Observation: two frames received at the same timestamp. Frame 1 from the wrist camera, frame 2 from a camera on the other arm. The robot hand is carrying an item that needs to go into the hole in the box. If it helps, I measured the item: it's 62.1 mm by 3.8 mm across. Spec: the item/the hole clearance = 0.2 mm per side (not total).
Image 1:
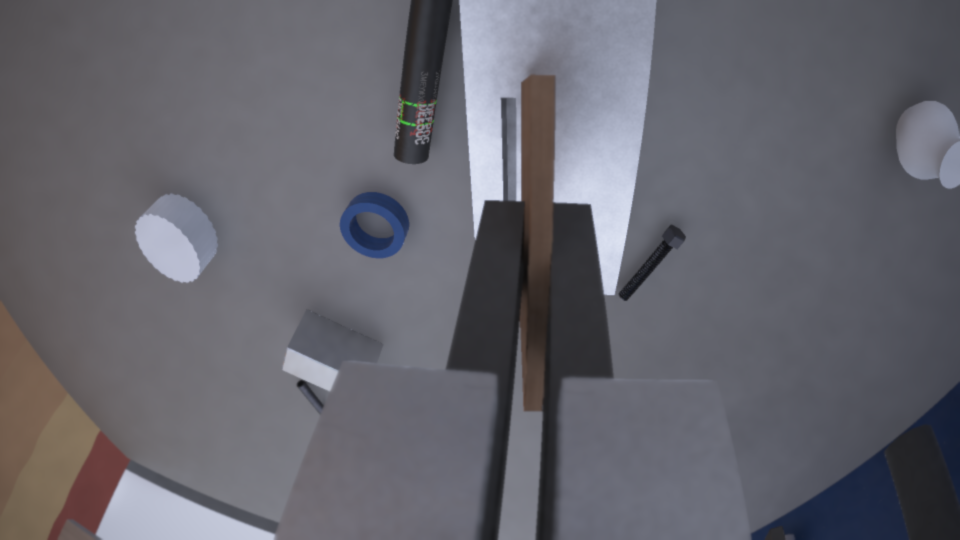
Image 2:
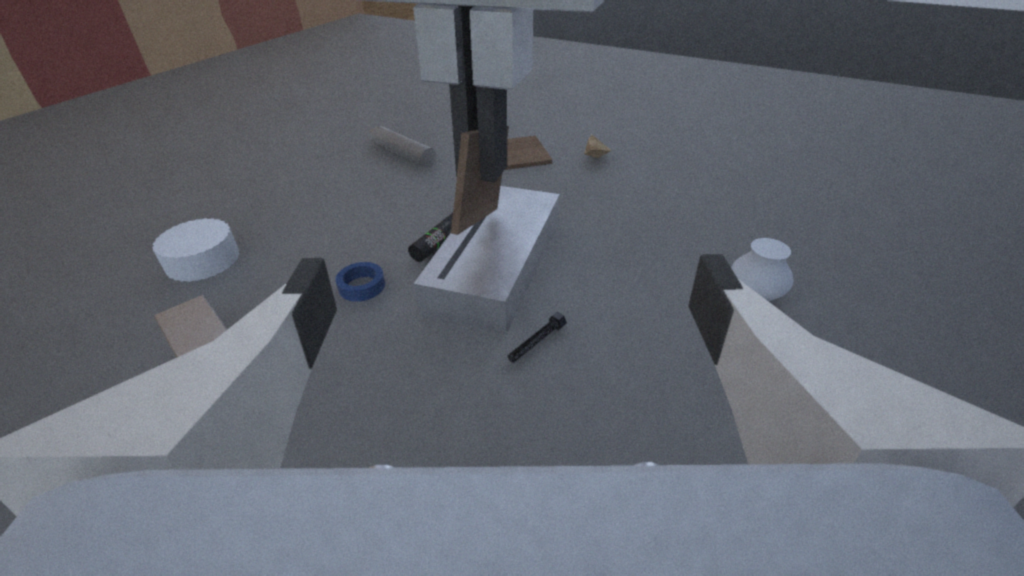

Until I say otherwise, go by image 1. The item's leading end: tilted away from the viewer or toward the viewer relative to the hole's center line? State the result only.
Away

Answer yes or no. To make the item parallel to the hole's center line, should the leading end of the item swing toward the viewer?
Yes

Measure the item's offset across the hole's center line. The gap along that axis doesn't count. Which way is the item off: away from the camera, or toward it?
toward

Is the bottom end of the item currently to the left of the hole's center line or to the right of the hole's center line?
Right

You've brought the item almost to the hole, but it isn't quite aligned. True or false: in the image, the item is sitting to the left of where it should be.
False

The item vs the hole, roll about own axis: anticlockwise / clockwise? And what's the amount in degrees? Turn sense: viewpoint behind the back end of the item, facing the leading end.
0°

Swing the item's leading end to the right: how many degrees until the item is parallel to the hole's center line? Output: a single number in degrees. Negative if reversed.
3

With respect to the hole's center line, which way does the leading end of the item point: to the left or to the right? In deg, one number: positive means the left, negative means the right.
3

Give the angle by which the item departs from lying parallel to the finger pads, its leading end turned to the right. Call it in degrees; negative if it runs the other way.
-4

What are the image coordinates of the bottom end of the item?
(527, 199)

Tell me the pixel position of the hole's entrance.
(509, 196)

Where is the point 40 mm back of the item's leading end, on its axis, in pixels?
(537, 250)

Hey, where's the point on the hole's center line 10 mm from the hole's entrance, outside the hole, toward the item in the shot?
(507, 215)

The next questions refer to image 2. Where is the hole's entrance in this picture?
(463, 245)

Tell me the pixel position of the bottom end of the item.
(476, 220)

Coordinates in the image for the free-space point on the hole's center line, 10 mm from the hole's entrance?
(462, 229)

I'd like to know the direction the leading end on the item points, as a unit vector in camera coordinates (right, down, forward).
[-0.15, 0.91, 0.39]

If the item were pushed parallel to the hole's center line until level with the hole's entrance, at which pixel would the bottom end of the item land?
(477, 239)

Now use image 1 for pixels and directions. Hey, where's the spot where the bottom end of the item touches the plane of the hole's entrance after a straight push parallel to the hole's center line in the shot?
(529, 176)

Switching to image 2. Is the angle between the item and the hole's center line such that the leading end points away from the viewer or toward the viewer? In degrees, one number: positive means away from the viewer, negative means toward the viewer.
-15

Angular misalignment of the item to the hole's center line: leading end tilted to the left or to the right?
Left

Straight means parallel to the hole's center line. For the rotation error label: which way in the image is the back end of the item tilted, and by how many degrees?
Right, 11°
